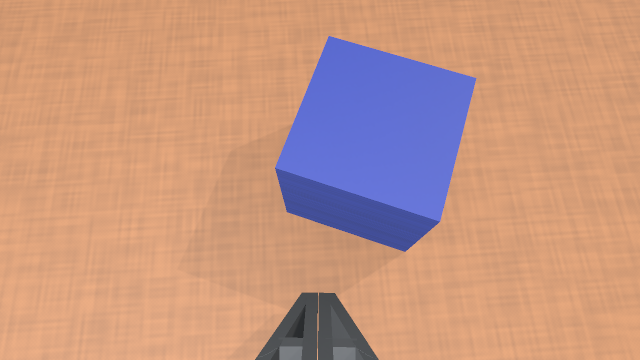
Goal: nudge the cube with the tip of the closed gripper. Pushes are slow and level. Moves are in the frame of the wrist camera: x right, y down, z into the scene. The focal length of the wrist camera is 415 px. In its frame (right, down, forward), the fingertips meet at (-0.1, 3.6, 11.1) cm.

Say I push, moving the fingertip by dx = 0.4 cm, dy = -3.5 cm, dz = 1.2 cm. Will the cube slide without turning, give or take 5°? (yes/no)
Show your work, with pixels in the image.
The push goes from (318, 313) to (332, 182).
In the image, it goes mostly up.
The center of mass is at (370, 153). Projected to the push's height, it's at (365, 168).
The push's line passes left of the center of mass.
Pushing up, left of the center of mass, turns it clockwise.
Answer: no
